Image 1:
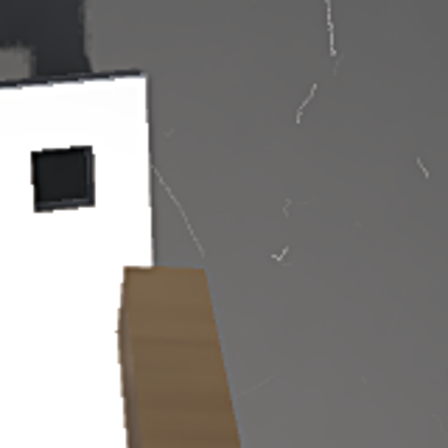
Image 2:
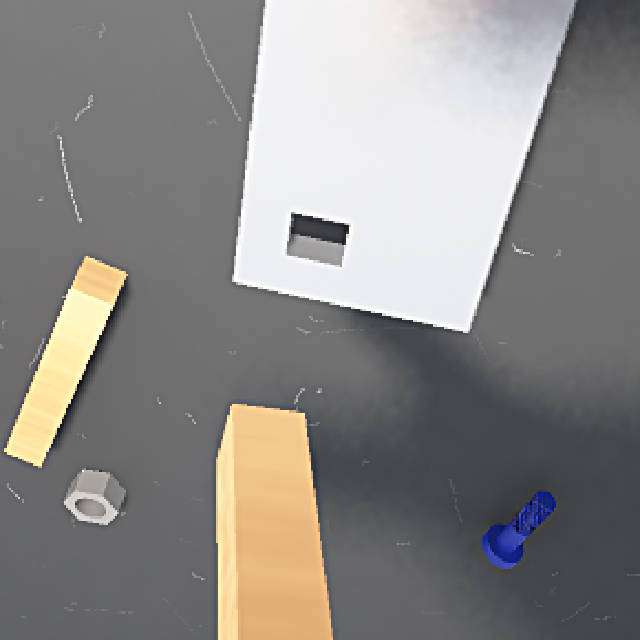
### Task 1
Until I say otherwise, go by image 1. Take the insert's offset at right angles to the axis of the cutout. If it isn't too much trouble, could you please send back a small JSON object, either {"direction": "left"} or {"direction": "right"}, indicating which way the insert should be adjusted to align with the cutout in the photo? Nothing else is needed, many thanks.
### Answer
{"direction": "left"}

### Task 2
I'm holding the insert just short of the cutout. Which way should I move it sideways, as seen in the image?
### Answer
Left.

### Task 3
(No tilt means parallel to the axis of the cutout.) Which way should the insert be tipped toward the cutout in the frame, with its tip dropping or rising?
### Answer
dropping

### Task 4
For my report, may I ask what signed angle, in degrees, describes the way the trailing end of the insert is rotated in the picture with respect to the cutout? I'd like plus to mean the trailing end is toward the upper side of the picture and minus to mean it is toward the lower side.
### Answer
-13.6°

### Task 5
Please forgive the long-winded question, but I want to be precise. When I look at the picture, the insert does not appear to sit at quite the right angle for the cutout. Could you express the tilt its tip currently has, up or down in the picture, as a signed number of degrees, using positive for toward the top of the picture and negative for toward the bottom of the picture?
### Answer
+13.6°

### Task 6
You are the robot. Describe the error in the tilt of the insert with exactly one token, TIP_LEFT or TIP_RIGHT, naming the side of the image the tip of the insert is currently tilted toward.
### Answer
TIP_RIGHT

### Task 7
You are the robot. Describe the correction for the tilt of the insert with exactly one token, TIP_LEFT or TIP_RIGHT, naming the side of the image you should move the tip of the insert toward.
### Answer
TIP_LEFT

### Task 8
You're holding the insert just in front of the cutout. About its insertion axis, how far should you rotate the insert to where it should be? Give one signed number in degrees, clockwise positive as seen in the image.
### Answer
-5.5°

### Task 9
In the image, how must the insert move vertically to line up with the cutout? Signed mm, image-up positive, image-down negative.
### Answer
+4 mm

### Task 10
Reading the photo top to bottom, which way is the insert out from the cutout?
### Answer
Toward the bottom

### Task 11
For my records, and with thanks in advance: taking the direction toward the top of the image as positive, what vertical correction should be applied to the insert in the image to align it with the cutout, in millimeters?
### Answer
+4 mm
